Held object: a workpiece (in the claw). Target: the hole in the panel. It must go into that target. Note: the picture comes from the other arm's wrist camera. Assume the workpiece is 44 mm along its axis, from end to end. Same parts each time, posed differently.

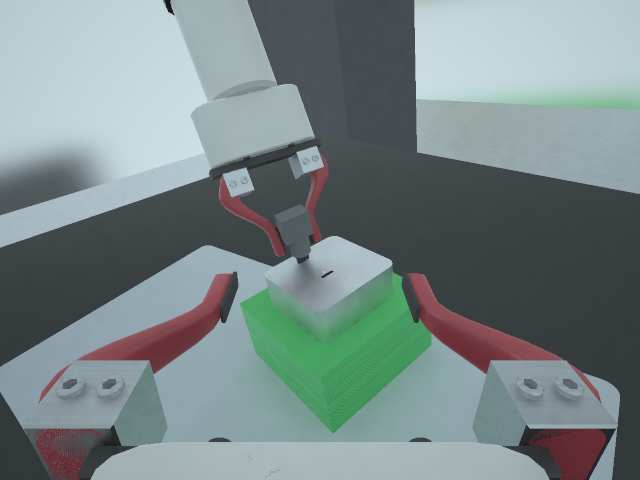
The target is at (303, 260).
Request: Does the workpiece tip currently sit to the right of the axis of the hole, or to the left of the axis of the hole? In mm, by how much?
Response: right, 0.1 mm

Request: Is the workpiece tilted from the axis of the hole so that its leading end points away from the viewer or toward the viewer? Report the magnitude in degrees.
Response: away, 6°
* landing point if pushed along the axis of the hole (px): (303, 260)
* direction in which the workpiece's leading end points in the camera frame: [0.17, 0.79, 0.58]
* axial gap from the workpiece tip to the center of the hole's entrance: 0.6 mm

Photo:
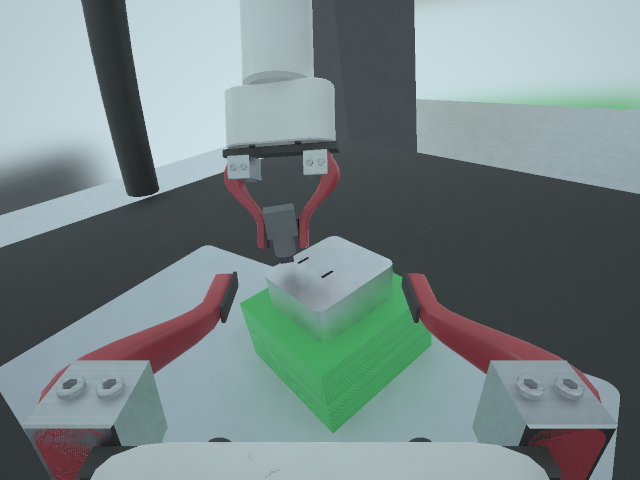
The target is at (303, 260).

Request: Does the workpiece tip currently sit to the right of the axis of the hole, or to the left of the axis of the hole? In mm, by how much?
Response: left, 12.3 mm

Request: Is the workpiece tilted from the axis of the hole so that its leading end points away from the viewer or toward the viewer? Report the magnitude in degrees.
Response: toward, 4°
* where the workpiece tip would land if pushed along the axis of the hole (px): (288, 268)
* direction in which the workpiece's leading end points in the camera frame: [0.11, 0.90, 0.43]
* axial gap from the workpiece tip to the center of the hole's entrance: 6.0 mm

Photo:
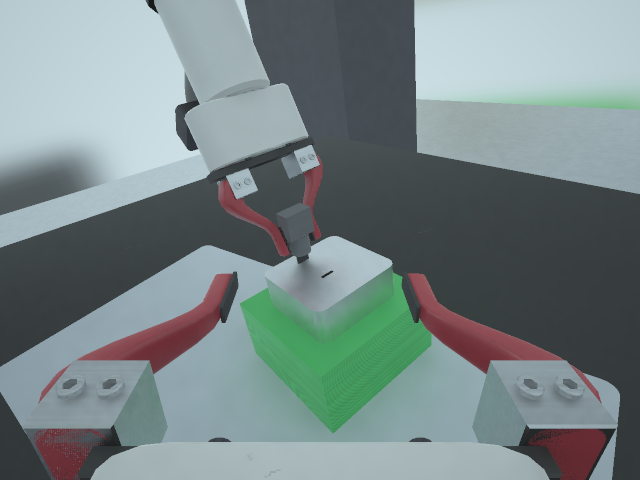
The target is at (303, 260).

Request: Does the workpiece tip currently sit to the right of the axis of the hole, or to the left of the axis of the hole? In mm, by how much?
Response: 0.0 mm

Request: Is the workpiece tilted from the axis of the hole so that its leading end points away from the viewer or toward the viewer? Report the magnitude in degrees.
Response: 0°
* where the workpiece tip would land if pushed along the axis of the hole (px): (303, 260)
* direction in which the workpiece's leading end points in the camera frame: [0.15, 0.86, 0.49]
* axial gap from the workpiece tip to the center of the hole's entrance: 0.1 mm

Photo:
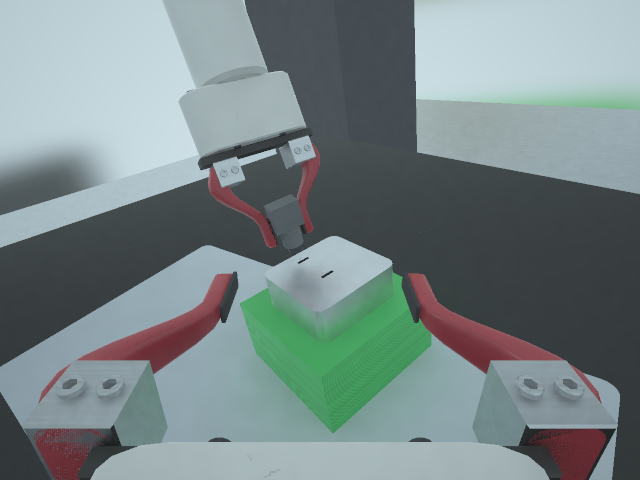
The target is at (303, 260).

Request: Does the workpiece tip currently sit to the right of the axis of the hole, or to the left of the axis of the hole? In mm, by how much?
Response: left, 4.0 mm

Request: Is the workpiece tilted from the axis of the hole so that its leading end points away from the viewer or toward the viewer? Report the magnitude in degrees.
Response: away, 3°
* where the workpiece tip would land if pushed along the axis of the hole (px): (298, 261)
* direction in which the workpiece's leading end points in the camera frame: [0.22, 0.82, 0.54]
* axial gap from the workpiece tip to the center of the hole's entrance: 8.7 mm

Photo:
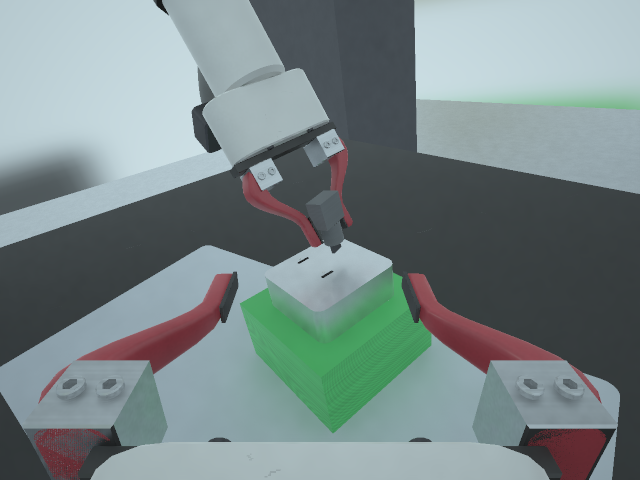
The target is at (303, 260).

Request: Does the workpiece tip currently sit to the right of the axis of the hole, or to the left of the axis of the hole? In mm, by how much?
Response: right, 26.7 mm

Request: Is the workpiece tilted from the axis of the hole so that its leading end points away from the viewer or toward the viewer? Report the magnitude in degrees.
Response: toward, 2°
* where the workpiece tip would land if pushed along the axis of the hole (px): (338, 261)
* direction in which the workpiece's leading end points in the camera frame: [0.26, 0.85, 0.46]
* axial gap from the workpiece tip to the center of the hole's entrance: 10.0 mm

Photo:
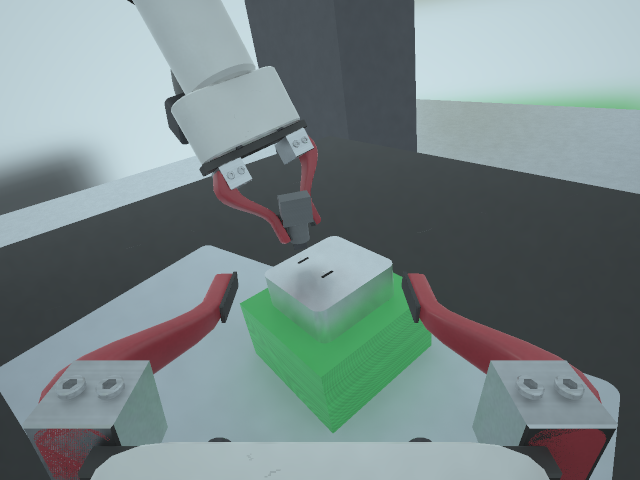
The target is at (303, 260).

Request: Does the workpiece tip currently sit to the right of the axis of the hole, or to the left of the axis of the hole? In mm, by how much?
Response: 0.0 mm

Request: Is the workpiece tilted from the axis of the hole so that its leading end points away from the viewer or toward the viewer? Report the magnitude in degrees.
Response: away, 1°
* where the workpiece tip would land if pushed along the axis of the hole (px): (303, 260)
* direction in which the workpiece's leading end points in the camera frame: [0.09, 0.86, 0.50]
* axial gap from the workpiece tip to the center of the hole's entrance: 11.2 mm

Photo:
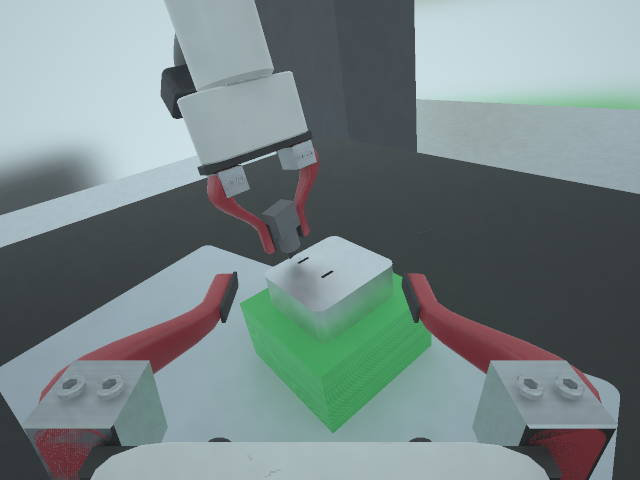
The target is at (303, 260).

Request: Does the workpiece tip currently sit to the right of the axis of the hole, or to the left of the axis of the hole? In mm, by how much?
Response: left, 6.7 mm

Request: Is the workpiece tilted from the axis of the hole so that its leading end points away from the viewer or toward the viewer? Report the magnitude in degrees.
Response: away, 3°
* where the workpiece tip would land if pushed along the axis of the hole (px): (294, 259)
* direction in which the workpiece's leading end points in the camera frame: [0.22, 0.81, 0.54]
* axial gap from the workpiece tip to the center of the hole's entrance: 4.5 mm

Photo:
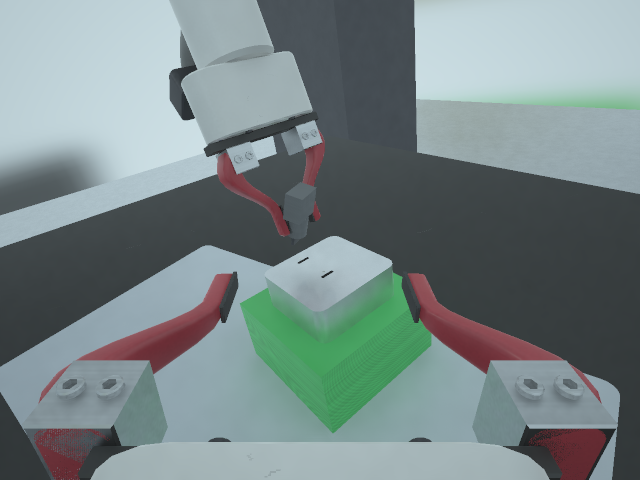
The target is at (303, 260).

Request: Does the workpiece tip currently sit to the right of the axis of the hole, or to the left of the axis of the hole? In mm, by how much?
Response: left, 3.1 mm

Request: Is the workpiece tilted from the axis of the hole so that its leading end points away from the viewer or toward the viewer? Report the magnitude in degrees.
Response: away, 9°
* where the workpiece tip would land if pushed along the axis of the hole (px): (299, 262)
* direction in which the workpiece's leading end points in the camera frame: [-0.13, 0.81, 0.58]
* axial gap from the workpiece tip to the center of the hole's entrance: 19.2 mm
